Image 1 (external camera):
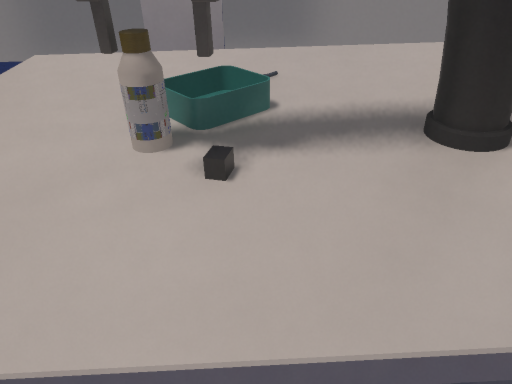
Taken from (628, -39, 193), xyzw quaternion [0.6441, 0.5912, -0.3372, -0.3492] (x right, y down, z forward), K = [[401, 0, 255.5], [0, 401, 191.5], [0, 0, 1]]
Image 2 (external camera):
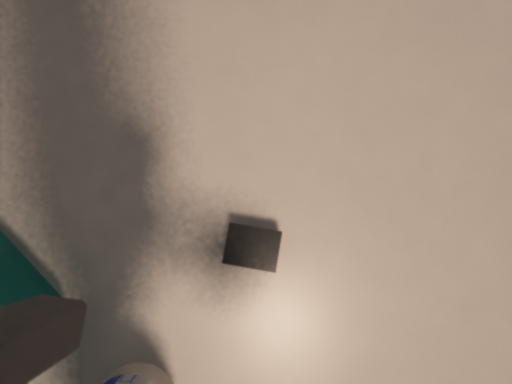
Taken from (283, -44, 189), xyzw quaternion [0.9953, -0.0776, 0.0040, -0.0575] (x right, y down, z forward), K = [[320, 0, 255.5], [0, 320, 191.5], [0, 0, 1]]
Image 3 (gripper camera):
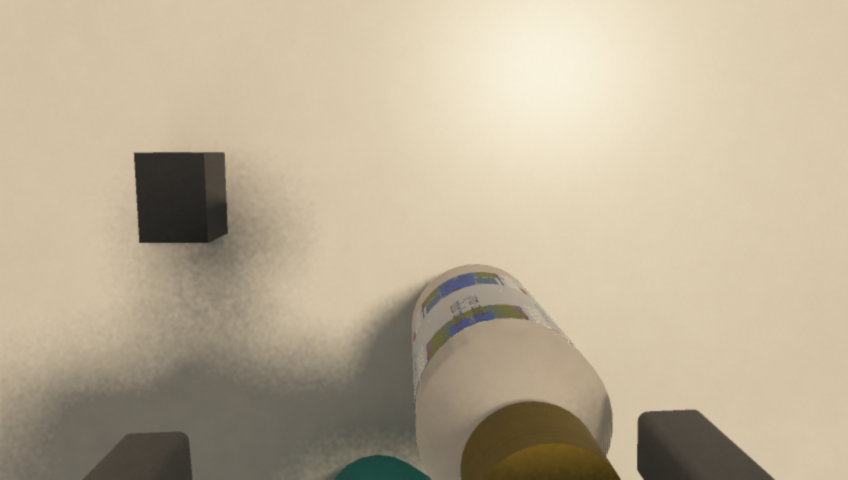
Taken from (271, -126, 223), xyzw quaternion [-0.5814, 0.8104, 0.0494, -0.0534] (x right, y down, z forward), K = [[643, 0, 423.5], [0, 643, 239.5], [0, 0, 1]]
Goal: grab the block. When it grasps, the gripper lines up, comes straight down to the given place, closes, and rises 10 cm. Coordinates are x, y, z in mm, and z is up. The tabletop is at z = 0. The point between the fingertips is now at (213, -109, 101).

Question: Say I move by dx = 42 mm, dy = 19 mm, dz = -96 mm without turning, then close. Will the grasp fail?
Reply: Yes

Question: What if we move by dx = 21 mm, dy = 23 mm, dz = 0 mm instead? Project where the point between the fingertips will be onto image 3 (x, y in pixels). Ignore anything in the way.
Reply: (274, 394)

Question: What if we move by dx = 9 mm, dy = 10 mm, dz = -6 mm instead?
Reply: (356, 412)

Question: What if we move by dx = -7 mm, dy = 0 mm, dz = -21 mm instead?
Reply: (423, 433)

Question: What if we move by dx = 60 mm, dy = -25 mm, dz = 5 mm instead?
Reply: (439, 125)

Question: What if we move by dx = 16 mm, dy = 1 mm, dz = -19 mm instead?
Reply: (390, 351)

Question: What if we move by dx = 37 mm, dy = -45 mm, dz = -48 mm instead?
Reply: (530, 189)
